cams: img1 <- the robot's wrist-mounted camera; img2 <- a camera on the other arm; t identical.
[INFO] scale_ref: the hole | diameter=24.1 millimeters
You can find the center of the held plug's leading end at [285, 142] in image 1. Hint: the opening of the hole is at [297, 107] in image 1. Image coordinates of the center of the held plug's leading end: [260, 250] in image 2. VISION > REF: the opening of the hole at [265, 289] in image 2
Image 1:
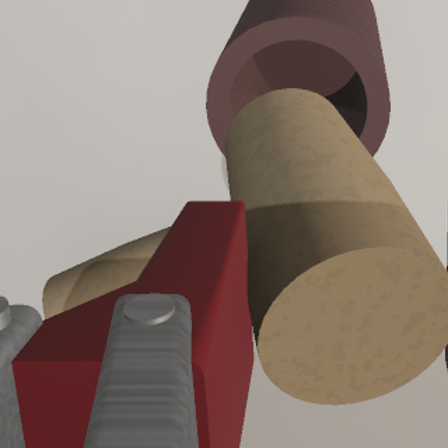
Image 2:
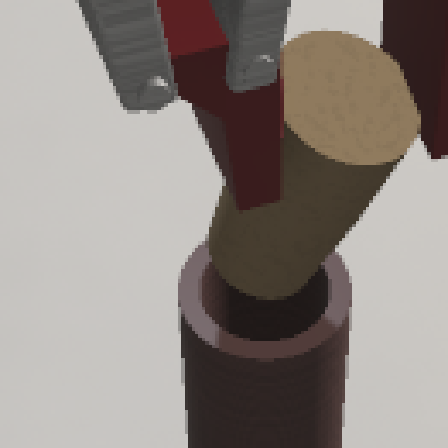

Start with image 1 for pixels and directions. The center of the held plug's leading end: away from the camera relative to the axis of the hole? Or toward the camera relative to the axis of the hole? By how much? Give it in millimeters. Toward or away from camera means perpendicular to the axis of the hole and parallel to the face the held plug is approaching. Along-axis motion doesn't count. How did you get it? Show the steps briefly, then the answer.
Image 1: tip at [285, 142], hole at [297, 107]
Image 2: tip at [260, 250], hole at [265, 289]
Let g be the gap along the axis, d the offset away from image 1's camera, and s the offset to the right in image 1
s ≈ -1.1 mm
In image 1 it looks 5.8 mm out along the axis: 0.32 g + 0.95 d + 0.01 s = 5.8
In image 2 it looks 6.6 mm out along the axis: 0.64 g - 0.76 d + 0.11 s = 6.6
Solving: g = 12.7 mm, d = 1.8 mm
Final answer: Away, 1.8 mm
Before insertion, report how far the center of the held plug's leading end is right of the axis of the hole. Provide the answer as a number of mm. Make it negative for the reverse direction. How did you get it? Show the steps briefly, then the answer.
Tip at [285, 142], hole at [297, 107]
Gap along the axis ≈ 12.7 mm
Pushed straight in, it lands at [289, 116]
Its miss has a component of 6.6 px left
Scale that way ≈ 5.76 px/mm
Offset = 6.6 / 5.76 = 1.1 mm
Final answer: -1.1
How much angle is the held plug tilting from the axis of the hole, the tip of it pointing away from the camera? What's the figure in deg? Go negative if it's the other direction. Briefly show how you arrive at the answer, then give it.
Tip at [285, 142]
30 mm back along its center line: [333, 262]
If it were straight, that would be at [270, 225]
The difference has a component of 32.4 px away from the camera
At about 6.99 px/mm, that's 32.4 / 6.99 = 4.6 mm
Its tail end leans asin(4.6 / 30) = 9° that way, so its tip points toward the camera
Final answer: -9
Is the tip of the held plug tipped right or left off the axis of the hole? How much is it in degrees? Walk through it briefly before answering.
Tip at [285, 142]
30 mm back along its center line: [333, 262]
If it were straight, that would be at [270, 225]
The difference has a component of 68.8 px right
At about 7.77 px/mm, that's 68.8 / 7.77 = 8.9 mm
Its tail end leans asin(8.9 / 30) = 17° that way, so its tip points left
Final answer: Left, 17 degrees
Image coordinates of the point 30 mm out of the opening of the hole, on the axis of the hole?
[287, 174]
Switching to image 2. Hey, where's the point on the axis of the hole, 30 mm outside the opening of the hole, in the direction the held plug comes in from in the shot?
[265, 170]
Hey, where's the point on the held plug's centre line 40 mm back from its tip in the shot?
[340, 107]
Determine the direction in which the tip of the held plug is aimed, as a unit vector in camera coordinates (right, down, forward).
[-0.33, 0.35, 0.87]
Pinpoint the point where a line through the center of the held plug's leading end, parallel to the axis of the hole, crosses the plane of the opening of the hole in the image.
[260, 297]
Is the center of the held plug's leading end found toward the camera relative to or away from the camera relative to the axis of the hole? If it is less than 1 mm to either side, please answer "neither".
Toward
